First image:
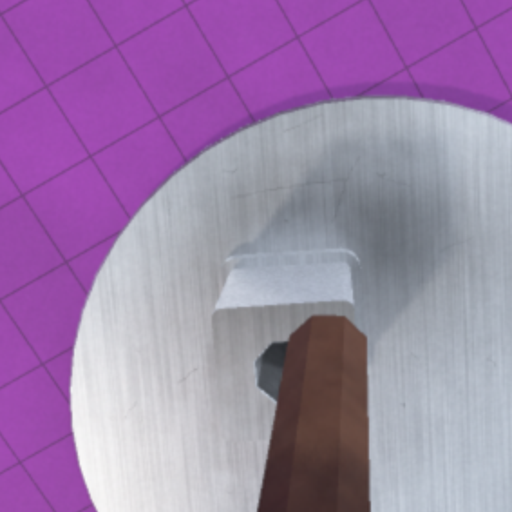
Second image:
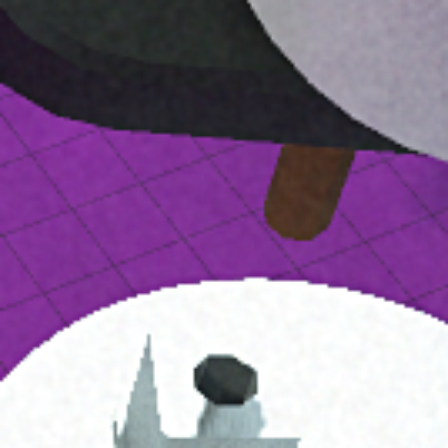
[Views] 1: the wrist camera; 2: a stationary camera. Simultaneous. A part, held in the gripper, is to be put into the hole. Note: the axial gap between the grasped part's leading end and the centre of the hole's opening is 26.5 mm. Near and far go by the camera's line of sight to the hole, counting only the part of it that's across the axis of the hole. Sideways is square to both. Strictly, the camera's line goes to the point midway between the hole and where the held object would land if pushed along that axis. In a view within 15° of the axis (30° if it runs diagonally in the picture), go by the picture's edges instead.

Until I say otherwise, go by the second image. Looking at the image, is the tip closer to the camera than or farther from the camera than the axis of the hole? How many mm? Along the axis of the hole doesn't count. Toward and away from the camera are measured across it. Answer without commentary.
farther, 15.8 mm

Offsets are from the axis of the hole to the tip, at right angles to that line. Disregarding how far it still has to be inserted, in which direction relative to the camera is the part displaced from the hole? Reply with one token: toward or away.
away

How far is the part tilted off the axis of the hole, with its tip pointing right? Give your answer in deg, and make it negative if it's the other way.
0

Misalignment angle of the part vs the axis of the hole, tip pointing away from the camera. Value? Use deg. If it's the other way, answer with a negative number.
6

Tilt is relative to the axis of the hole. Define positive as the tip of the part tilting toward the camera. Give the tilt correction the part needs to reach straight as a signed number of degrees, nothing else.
6

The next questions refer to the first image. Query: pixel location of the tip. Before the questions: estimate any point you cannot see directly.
(328, 348)

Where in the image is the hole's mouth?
(287, 372)

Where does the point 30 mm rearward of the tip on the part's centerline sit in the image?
(317, 487)

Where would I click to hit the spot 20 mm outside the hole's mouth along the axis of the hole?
(280, 427)

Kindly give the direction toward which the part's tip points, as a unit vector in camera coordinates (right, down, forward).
[-0.01, -0.25, 0.97]

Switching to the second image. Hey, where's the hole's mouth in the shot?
(225, 379)

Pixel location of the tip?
(296, 216)

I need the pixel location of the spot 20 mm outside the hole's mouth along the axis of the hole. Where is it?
(250, 306)

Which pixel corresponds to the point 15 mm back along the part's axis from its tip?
(314, 161)

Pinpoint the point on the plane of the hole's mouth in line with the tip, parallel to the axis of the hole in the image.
(261, 315)

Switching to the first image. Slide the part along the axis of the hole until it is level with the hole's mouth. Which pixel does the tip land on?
(328, 289)
